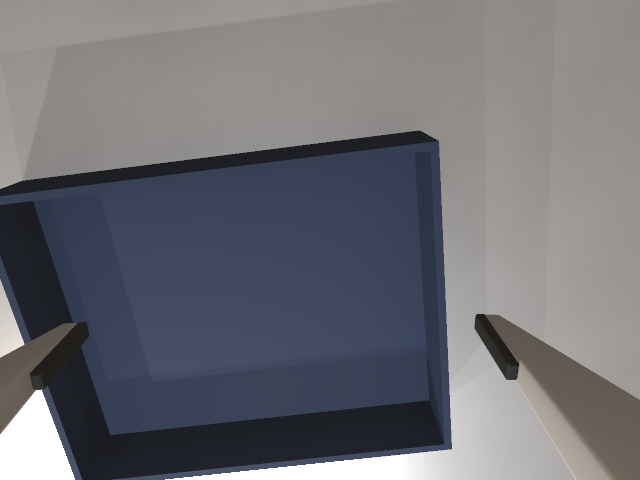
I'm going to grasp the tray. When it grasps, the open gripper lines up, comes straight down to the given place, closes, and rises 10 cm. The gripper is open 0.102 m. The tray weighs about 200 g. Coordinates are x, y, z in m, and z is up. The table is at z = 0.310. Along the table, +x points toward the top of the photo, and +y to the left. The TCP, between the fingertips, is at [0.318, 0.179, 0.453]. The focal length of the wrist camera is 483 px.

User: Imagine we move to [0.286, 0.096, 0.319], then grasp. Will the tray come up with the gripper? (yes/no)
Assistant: yes

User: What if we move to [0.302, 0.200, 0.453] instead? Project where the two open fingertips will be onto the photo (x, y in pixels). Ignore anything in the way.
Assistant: [21, 382] and [391, 374]
